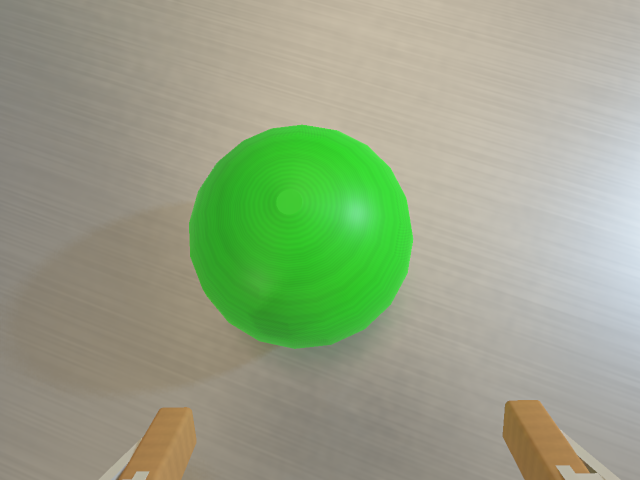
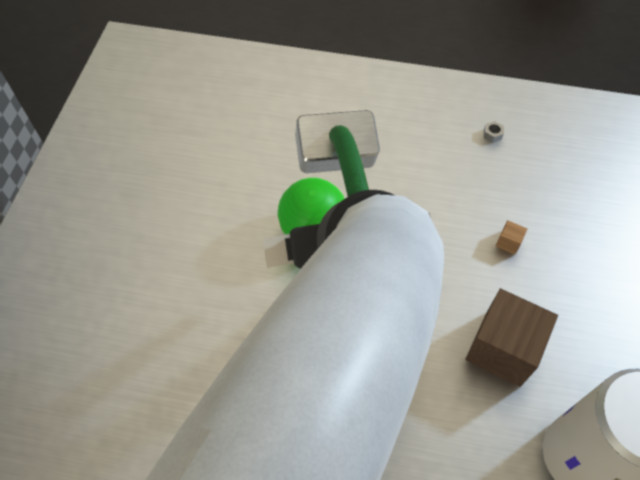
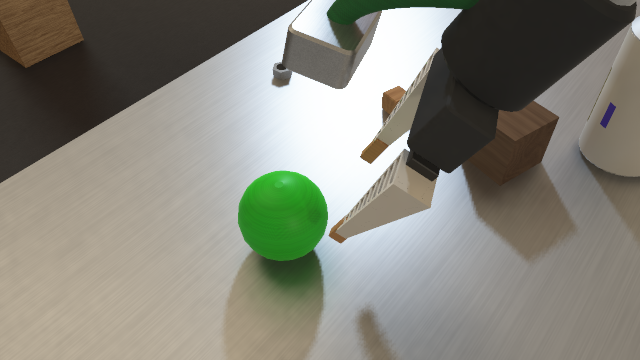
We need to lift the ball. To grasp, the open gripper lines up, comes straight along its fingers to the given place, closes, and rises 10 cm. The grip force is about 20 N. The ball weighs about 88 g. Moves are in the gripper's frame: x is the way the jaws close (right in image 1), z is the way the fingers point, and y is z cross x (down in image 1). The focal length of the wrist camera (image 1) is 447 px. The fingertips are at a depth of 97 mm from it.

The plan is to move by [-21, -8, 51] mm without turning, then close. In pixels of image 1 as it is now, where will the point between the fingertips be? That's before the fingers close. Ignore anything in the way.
[276, 296]

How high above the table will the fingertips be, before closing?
19 mm

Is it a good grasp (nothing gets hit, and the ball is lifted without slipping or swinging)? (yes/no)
no

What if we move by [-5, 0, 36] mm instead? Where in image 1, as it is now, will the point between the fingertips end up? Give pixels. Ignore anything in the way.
[325, 340]

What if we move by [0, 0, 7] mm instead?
[345, 401]
